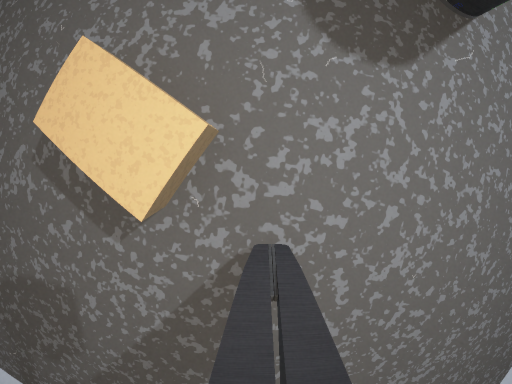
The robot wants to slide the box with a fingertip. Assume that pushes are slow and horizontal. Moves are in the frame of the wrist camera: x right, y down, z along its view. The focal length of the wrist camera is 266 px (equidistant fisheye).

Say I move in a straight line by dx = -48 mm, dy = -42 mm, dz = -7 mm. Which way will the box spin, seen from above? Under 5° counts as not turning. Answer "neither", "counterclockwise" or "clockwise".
neither

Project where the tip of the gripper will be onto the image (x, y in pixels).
[175, 164]
